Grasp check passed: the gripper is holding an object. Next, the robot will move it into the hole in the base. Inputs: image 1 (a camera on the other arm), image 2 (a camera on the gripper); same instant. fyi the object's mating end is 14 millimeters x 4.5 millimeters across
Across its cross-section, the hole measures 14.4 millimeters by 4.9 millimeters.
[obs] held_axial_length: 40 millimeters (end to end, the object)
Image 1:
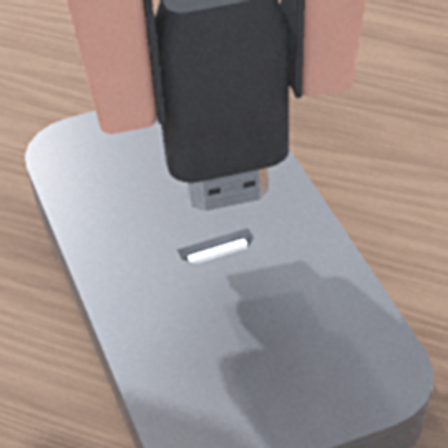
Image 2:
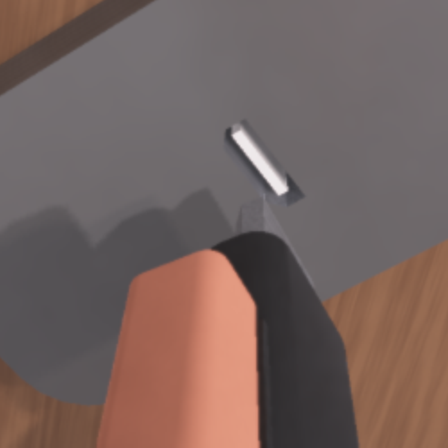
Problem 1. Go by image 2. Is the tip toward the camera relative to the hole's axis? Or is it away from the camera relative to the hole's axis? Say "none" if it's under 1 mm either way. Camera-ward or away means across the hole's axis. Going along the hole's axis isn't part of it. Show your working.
Image 2: tip at (271, 246), hole at (260, 167)
Image 1: tip at (229, 198), hole at (217, 247)
Let g be the gap along the axis, d the offset away from image 2's camera, and s the offset to the right in image 2
s ≈ 0.9 mm
In image 2 it looks 9.0 mm out along the axis: 0.6 g + 0.8 d = 9.0
In image 1 it looks 8.4 mm out along the axis: 0.71 g - 0.14 d + 0.69 s = 8.4
Solving: g = 11.5 mm, d = 2.6 mm
So: Away

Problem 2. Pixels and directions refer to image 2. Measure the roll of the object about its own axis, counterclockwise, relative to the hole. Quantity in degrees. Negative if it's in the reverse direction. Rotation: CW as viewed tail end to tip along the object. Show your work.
Across its tip, its midline runs from (254, 252) to (288, 239)
Matched to the hole, that would run from (255, 254) to (287, 237)
So it's rolled about 7° clockwise
So: -7

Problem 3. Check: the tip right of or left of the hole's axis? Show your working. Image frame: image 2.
Tip at (271, 246), hole at (260, 167)
Gap along the axis ≈ 11.5 mm
Pushed straight in, it lands at (267, 183)
Its miss has a component of 6.6 px right
Scale that way ≈ 7.7 px/mm
Offset = 6.6 / 7.7 = 0.9 mm
So: Right
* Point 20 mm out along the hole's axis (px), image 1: (212, 162)
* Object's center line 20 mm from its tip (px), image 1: (223, 104)
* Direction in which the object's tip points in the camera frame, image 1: [0.05, 0.60, 0.80]
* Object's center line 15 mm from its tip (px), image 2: (277, 349)
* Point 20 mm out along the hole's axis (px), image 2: (265, 283)
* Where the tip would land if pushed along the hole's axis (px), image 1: (232, 244)
